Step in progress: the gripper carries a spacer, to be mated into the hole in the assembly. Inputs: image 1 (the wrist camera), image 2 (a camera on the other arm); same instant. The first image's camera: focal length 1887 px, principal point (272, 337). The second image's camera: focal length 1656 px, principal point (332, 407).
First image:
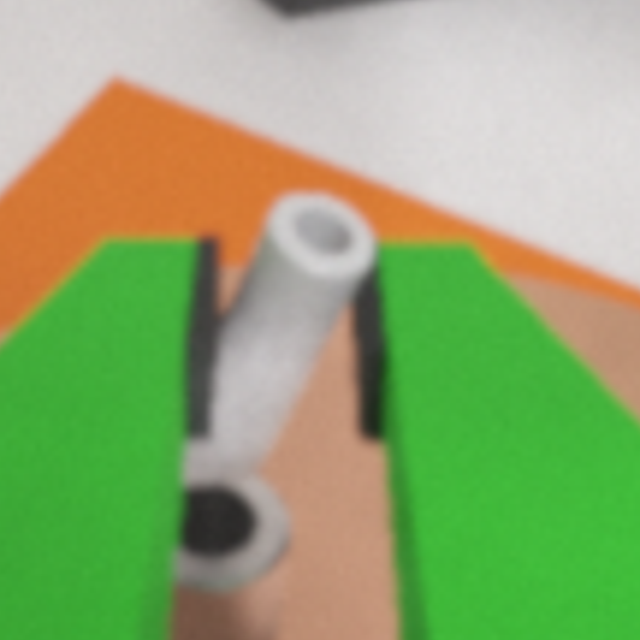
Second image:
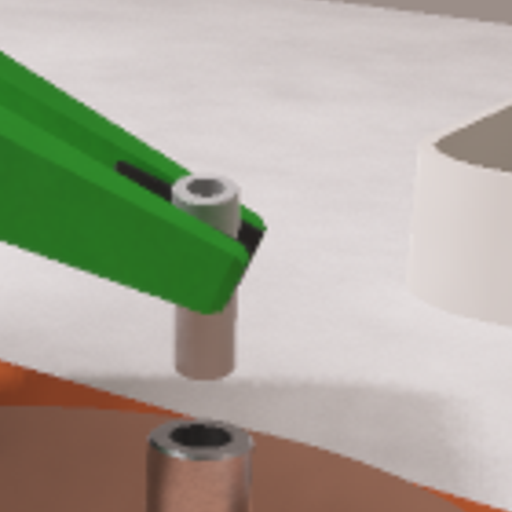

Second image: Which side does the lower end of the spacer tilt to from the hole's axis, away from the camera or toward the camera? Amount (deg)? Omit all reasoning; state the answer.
Away, 14°
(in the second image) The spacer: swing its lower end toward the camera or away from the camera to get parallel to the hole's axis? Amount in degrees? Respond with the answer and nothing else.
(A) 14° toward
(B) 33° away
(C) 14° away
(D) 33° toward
A
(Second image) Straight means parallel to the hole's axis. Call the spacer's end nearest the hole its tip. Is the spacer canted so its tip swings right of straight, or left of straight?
Right
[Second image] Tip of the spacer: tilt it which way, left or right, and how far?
2° to the left
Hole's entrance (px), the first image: (211, 520)
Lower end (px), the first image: (218, 443)
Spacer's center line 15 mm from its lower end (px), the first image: (297, 284)
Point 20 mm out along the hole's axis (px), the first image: (230, 307)
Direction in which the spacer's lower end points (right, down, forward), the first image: [-0.32, 0.65, 0.69]
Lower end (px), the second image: (204, 363)
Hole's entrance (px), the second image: (201, 436)
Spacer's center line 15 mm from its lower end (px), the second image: (205, 229)
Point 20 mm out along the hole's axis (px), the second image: (210, 243)
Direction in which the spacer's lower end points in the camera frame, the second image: [-0.05, 0.82, 0.57]
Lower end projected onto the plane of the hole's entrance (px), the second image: (201, 436)
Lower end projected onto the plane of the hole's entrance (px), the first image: (211, 520)
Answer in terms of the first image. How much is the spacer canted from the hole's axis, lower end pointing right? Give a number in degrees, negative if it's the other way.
-14
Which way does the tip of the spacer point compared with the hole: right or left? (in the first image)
Left
